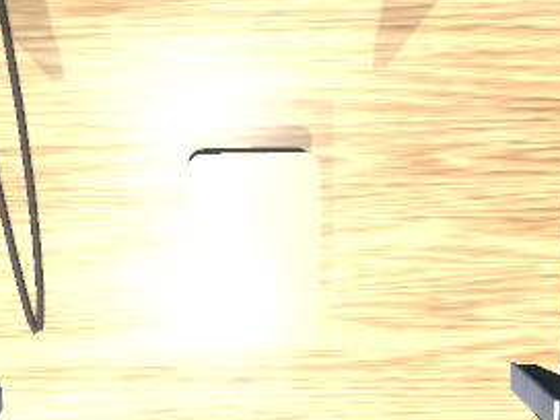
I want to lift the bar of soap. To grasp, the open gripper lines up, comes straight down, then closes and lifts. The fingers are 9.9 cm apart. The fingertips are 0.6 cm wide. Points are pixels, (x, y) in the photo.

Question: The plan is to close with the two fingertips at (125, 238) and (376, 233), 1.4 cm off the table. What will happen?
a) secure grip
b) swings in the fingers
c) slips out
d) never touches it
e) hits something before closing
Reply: a
